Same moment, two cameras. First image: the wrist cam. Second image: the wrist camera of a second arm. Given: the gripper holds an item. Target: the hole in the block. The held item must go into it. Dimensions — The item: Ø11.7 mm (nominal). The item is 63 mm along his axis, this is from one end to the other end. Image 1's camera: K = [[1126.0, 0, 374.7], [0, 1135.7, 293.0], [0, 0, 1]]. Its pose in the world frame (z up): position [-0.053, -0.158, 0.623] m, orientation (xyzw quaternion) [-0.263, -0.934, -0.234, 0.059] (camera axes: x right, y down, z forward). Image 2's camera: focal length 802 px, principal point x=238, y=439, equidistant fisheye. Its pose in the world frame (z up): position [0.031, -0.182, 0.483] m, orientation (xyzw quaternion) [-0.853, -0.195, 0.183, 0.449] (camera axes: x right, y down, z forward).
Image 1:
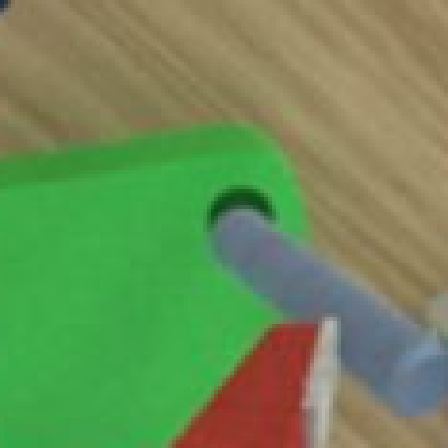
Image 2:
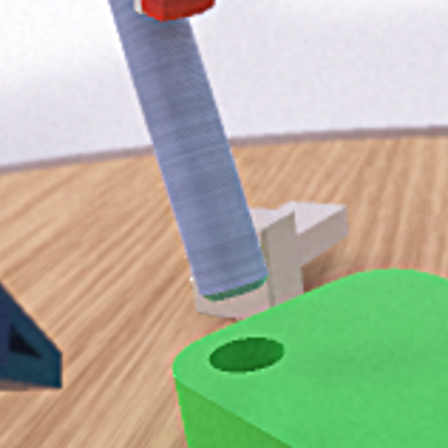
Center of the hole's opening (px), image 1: x=241, y=219
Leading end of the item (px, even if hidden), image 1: x=235, y=237
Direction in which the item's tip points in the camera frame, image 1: [-0.52, -0.36, 0.78]
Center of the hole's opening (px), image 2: x=246, y=354
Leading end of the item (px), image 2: x=236, y=293
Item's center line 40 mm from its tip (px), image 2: x=163, y=56
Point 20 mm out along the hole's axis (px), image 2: x=230, y=243
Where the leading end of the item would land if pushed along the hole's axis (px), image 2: x=247, y=362
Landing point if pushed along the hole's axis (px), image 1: x=226, y=213
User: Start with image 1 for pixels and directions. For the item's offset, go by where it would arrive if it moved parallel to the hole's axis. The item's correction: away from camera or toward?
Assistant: Away from the camera.
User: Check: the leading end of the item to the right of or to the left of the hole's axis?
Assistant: Left
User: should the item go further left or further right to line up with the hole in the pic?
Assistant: further right
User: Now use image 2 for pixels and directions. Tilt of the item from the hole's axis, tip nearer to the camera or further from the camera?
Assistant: Nearer
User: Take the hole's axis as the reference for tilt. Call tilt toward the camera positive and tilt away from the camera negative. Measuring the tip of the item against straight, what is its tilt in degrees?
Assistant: +15.5°
